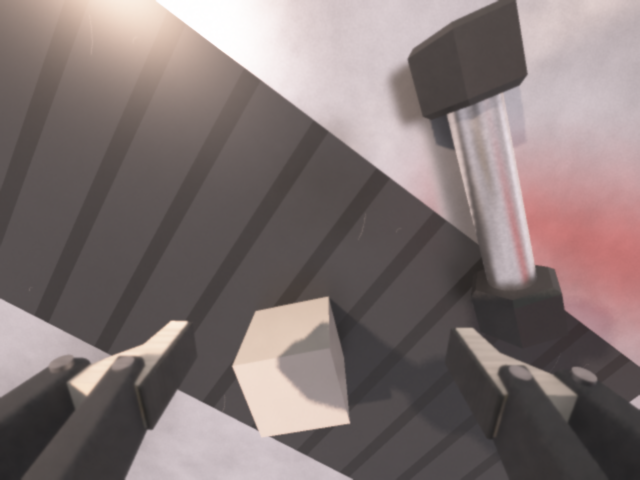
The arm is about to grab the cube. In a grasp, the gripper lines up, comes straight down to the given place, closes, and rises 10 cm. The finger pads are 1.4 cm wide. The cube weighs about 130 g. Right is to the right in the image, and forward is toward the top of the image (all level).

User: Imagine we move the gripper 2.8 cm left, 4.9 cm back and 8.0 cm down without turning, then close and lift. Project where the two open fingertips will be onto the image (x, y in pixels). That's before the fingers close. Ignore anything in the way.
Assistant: (217, 323) and (342, 325)

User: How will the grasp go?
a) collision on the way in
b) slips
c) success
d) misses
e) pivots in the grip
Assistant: c

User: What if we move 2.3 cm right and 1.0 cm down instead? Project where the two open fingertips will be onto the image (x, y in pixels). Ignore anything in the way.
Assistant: (272, 323) and (500, 328)

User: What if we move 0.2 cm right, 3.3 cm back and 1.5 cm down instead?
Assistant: (226, 383) and (426, 388)

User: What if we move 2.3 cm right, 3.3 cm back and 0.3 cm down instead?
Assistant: (273, 409) and (494, 415)

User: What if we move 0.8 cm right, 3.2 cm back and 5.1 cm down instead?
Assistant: (260, 327) and (414, 331)

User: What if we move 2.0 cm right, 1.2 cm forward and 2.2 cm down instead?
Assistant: (268, 277) and (479, 282)

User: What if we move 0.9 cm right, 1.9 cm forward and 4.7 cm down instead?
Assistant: (253, 239) and (429, 243)

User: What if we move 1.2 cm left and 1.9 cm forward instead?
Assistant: (148, 287) and (417, 293)
